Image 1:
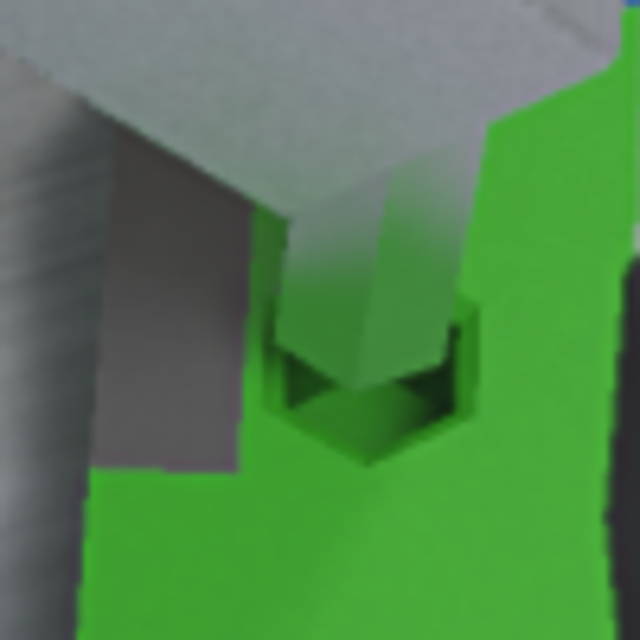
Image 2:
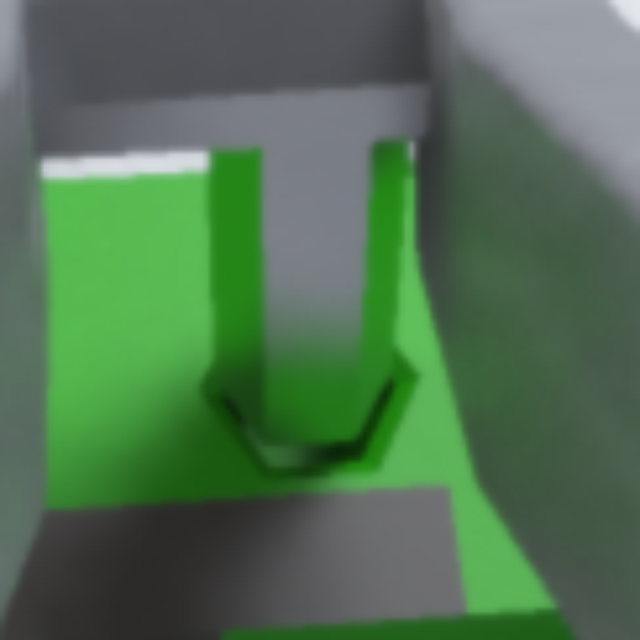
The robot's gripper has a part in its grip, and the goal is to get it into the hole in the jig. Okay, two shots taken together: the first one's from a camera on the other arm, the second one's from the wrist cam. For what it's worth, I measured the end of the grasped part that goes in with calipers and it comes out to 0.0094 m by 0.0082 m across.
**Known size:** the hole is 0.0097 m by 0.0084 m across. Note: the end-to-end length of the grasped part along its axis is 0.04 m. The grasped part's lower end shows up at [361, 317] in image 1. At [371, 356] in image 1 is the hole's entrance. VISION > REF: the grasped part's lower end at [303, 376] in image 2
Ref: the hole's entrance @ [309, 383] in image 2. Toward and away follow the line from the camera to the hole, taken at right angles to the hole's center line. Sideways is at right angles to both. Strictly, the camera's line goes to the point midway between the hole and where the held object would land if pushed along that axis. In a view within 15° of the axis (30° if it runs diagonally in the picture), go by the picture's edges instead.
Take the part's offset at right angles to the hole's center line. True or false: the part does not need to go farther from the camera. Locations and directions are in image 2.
False

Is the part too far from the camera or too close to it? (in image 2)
Too close to the camera, by 0.8 mm.

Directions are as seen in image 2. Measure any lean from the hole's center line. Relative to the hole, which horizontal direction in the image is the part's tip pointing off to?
Right

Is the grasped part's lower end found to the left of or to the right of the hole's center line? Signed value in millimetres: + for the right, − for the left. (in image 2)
-0.4

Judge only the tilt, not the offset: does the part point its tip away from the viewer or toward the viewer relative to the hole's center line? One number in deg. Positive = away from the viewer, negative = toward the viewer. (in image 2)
-1

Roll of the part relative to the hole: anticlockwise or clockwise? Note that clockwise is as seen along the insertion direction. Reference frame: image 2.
Clockwise

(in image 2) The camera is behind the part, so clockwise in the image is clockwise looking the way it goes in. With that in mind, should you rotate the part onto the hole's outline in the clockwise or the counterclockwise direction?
Rotate it in the counterclockwise direction.
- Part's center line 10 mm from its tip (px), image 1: [380, 199]
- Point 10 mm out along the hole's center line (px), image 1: [372, 260]
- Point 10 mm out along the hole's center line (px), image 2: [337, 313]
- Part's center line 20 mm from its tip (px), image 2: [307, 198]
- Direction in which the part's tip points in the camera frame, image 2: [0.05, 0.49, 0.87]
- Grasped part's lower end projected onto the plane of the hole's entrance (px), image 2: [296, 393]
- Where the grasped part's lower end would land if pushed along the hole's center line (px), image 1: [361, 341]
